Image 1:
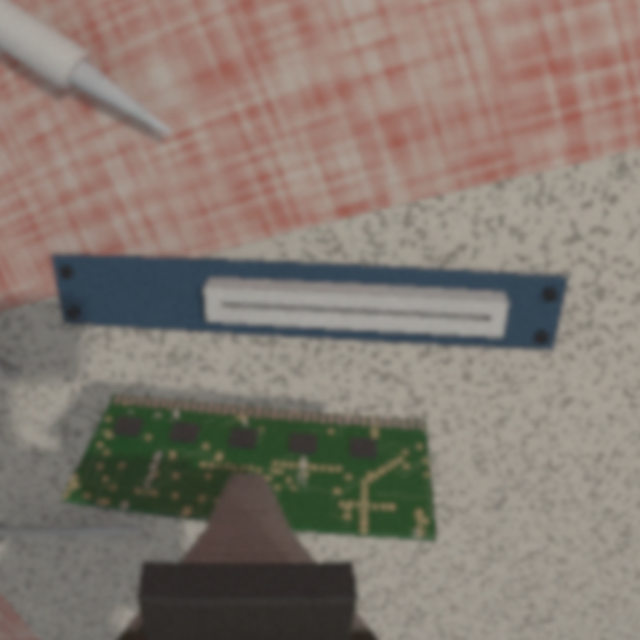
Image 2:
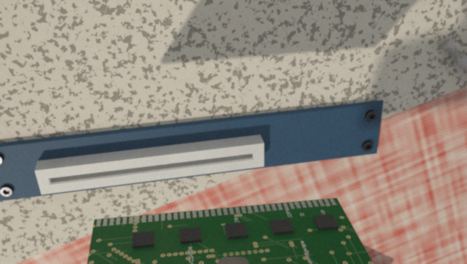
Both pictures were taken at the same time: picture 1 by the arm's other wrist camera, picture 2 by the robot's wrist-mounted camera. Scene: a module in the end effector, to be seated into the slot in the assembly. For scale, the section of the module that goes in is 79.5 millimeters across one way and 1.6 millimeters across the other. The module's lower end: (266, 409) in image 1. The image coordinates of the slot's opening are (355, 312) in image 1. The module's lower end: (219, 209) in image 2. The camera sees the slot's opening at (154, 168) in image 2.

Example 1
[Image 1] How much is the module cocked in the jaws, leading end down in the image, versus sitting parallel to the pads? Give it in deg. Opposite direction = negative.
-1

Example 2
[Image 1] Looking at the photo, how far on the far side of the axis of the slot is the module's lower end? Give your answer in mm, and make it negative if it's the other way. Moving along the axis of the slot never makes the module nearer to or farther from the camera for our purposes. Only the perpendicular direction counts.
+9.4

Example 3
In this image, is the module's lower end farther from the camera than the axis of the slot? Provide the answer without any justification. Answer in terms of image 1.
Yes

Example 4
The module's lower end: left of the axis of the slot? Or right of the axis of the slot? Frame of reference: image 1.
Left

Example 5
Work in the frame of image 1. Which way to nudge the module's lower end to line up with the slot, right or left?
Right

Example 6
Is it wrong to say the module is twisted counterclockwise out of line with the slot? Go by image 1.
Yes

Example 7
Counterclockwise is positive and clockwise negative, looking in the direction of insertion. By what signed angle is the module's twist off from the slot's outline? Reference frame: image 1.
-2°

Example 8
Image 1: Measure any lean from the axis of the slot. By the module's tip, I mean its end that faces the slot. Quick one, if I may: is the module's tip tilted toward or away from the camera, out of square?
Toward

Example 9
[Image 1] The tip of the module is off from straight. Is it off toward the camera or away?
toward

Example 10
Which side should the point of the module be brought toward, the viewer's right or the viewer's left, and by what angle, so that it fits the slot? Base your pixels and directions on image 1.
The viewer's right, 2°

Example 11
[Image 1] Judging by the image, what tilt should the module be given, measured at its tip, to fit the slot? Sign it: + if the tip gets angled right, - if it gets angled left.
2°
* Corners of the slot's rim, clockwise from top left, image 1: (225, 302), (486, 316), (485, 322), (225, 308)
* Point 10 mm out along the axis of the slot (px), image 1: (354, 329)
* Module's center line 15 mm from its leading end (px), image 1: (258, 449)
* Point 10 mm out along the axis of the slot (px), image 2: (155, 182)
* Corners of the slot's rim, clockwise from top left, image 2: (53, 178), (249, 154), (249, 158), (54, 183)
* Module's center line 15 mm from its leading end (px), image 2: (225, 239)
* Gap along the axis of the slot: 40.1 mm
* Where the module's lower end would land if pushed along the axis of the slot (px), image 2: (204, 147)
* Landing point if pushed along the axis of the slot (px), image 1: (286, 329)

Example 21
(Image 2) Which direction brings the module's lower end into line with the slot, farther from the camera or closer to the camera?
Farther

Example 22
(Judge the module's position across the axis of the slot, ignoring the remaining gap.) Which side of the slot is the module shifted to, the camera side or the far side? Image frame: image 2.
The camera side, 6.5 mm.
